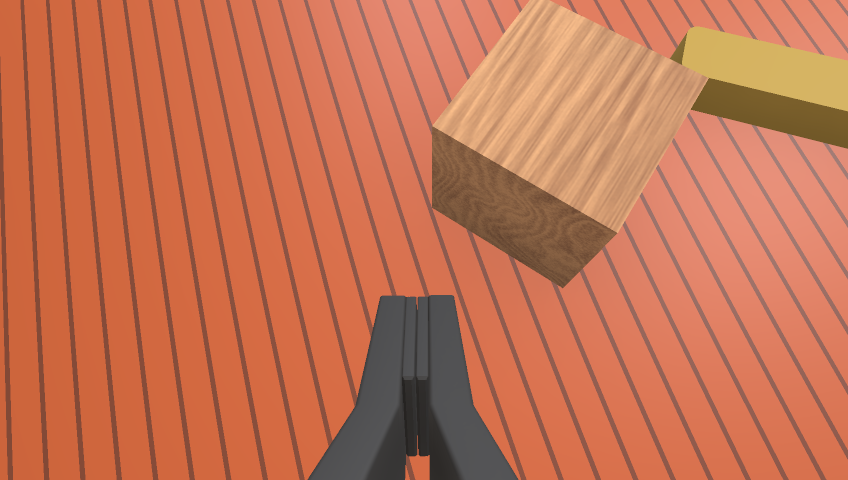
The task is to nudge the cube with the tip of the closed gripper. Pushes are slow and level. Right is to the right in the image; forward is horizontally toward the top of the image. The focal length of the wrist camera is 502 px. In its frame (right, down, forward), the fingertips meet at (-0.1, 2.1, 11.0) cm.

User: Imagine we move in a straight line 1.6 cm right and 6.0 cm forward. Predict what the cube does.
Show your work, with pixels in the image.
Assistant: The push goes from (418, 335) to (481, 102).
In the image, it goes mostly up.
The center of mass is at (550, 152). Projected to the push's height, it's at (564, 120).
The push's line passes left of the center of mass.
Pushing up, left of the center of mass, turns it clockwise.
Answer: It slides, and turns clockwise by about 35° (seen from above).

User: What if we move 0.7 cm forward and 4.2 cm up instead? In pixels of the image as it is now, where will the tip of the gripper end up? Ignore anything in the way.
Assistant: (411, 238)
